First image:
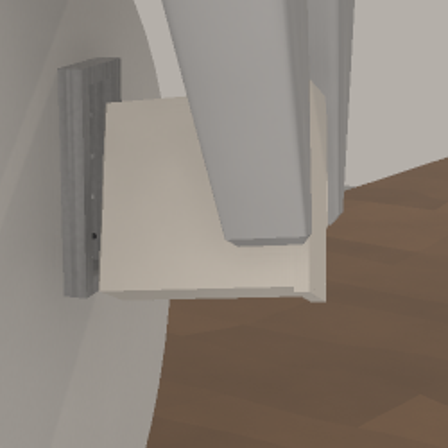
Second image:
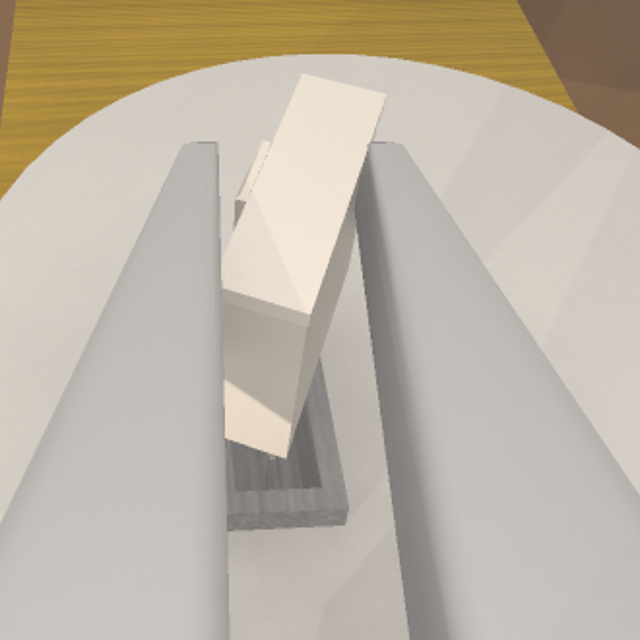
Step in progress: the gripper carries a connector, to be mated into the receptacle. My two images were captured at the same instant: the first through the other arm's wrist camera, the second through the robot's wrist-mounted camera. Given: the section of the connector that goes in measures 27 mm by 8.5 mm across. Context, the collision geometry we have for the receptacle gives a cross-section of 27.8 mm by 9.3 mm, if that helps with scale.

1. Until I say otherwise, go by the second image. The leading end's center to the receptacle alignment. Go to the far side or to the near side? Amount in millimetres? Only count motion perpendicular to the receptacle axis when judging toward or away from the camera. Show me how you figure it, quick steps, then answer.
The second image: leading end at (284, 346), receptacle at (264, 381)
The first image: leading end at (112, 202), receptacle at (103, 176)
Let g be the gap along the axis, d the offset away from the second image's camera, and s the offset to the right in the second image
s ≈ 1.9 mm
In the second image it looks 4.3 mm out along the axis: 0.59 g + 0.81 d - 0.01 s = 4.3
In the first image it looks 1.5 mm out along the axis: 0.92 g - 0.39 s = 1.5
Solving: g = 2.4 mm, d = 3.6 mm
Answer: Near side, 3.6 mm
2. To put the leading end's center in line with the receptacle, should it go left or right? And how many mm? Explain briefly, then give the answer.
Leading end at (284, 346), receptacle at (264, 381)
Gap along the axis ≈ 2.4 mm
Pushed straight in, it lands at (282, 359)
Its miss has a component of 15.9 px right
Scale that way ≈ 8.54 px/mm
Offset = 15.9 / 8.54 = 1.9 mm
Answer: Left, 1.9 mm
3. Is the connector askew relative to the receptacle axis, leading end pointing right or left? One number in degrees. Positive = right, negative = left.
0
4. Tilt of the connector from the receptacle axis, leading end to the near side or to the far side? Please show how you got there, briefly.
If it were straight, the connector would be seen about 38° from end-on
It's seen about 32° from end-on
Its rear end leans 38 - 32 = 6° to the near side, so its leading end points to the far side
Answer: Far side
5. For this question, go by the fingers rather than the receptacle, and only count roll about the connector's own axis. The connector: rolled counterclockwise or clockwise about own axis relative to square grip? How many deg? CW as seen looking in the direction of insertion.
Clockwise, 20°
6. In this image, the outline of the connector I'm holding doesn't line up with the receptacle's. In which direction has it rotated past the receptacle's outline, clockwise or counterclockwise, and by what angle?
Clockwise, 24°.
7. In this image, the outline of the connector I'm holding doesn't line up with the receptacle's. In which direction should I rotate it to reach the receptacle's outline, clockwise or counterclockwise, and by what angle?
Counterclockwise, 24°.
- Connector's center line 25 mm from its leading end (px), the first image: (283, 193)
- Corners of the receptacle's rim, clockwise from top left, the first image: (88, 85), (114, 76), (117, 261), (93, 277)
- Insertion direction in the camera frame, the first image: [-0.91, -0.07, 0.42]
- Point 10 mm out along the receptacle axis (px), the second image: (270, 327)
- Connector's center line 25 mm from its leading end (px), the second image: (301, 212)
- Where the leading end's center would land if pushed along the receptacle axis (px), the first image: (97, 201)
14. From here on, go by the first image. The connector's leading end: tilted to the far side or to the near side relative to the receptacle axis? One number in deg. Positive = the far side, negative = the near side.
0
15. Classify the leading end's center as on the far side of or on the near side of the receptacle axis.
Near side
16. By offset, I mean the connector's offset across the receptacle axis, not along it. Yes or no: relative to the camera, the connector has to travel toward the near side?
No
